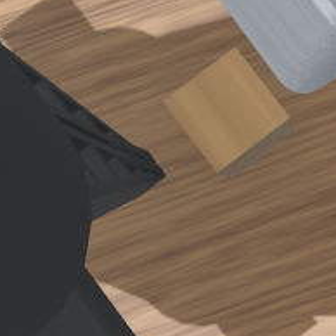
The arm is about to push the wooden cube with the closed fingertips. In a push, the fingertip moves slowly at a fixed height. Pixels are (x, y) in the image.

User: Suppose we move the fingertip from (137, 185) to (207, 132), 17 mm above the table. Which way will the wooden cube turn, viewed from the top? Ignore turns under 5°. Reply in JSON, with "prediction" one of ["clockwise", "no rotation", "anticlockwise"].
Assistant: {"prediction": "no rotation"}
